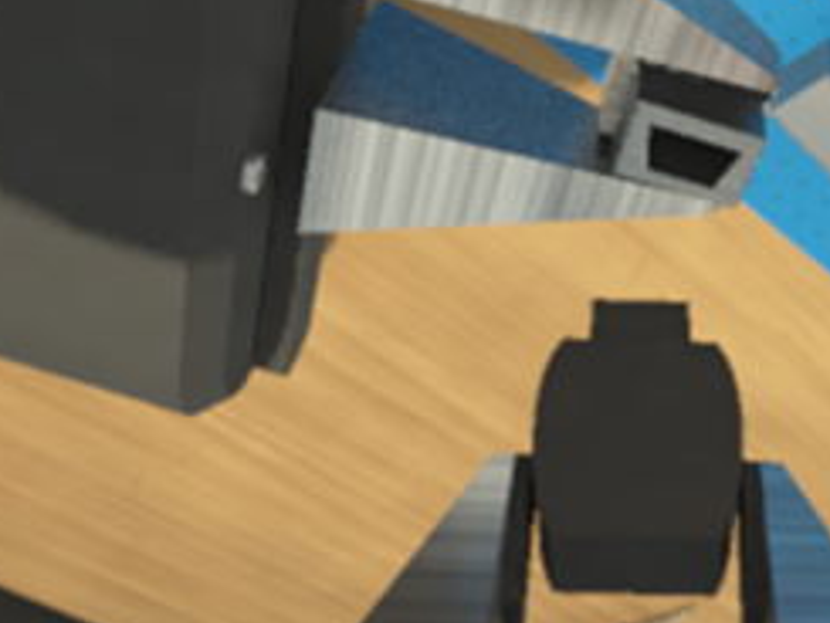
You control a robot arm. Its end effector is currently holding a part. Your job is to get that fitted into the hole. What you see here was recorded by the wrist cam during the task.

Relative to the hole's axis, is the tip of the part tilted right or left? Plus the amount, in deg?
Left, 0.1°

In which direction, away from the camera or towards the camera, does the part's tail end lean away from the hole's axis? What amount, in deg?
Away, 0.9°

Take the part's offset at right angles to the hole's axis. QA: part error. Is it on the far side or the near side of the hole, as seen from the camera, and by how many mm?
Far side, 1.7 mm

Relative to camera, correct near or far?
Near

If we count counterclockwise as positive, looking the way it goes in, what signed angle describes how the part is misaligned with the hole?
17.2°

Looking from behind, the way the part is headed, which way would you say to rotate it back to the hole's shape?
Clockwise.

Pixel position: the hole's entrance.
(688,158)

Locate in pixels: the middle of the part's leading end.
(640,316)

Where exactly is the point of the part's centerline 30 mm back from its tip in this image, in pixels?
(635,527)

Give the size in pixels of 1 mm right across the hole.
8.2

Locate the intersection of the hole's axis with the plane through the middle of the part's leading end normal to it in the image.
(690,304)
